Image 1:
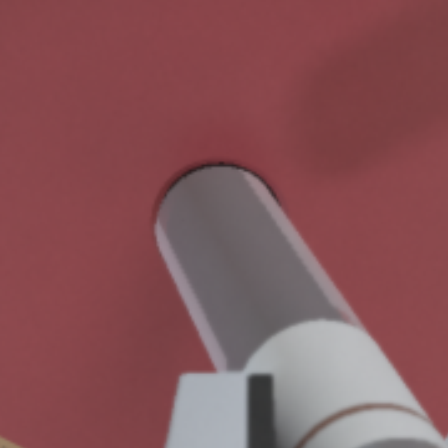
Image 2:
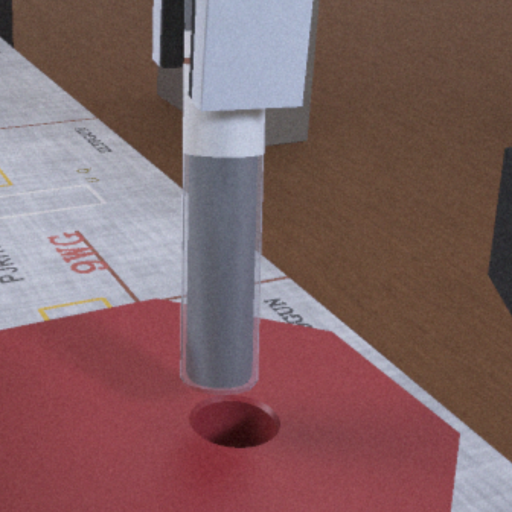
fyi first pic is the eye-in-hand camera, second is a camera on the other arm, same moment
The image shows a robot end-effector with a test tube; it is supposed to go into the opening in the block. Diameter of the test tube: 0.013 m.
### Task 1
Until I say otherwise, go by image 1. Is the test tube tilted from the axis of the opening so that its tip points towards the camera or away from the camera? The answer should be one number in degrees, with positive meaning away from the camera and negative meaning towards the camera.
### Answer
-1

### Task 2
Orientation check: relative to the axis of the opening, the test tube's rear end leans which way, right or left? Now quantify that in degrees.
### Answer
Right, 13°

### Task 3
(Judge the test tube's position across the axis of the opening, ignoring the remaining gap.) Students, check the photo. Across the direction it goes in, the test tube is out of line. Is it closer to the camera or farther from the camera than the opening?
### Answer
Closer

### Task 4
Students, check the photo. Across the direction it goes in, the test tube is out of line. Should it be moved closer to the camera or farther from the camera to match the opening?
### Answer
Farther
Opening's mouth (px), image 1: (220, 225)
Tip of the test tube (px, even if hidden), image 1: (214, 222)
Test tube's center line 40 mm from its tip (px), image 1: (317, 398)
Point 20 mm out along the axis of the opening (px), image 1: (216, 295)
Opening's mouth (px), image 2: (234, 420)
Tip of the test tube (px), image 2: (218, 382)
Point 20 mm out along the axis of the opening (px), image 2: (241, 317)
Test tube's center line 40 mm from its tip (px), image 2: (223, 145)
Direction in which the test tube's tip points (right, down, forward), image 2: [-0.01, 0.99, 0.14]
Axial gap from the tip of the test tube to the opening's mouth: 8.1 mm
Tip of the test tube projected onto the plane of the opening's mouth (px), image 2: (216, 423)
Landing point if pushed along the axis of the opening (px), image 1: (216, 196)
